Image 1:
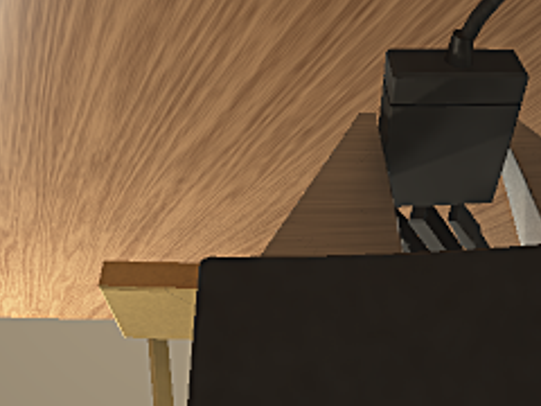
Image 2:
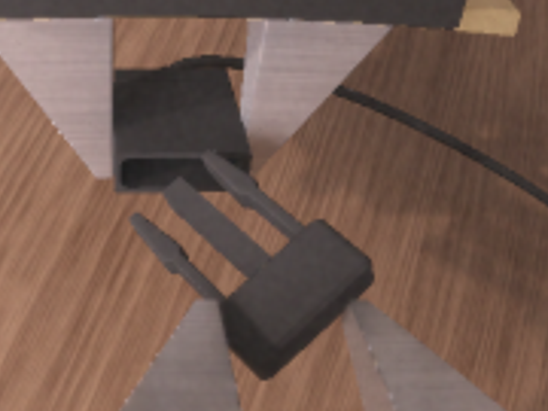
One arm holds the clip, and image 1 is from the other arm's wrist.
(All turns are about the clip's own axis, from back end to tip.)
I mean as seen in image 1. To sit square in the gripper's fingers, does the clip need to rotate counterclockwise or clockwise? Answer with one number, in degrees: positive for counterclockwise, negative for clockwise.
27
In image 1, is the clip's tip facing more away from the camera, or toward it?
Toward
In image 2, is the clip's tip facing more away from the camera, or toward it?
Away
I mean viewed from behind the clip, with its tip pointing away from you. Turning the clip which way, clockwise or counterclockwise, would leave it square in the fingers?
Clockwise
